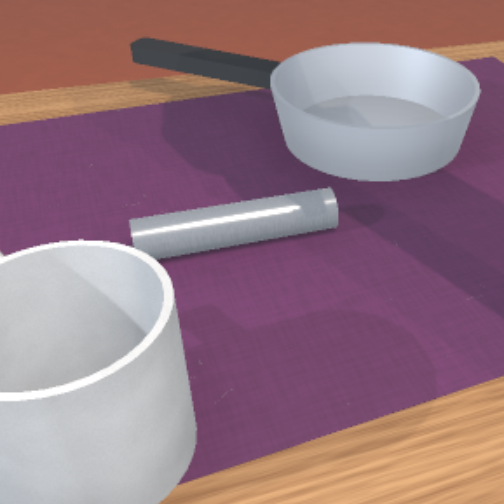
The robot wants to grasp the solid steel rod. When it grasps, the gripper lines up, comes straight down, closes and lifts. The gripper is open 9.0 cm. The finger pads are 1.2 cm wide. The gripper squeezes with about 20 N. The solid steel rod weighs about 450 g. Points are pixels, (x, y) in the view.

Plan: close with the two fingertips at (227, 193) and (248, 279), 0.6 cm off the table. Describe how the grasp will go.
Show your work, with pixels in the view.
Way in: clear.
The fingers overlap it by 1.9 cm from their tips.
Width at the pads: 2.4 cm
Once gripped, the pads press on it head-on.
Weight: about 450 g
Center of mass: (237, 223), 0.1 cm horizontally from the middle of where it's gripped
The pads can hold that.
Answer: It's held firmly, and lifts cleanly.
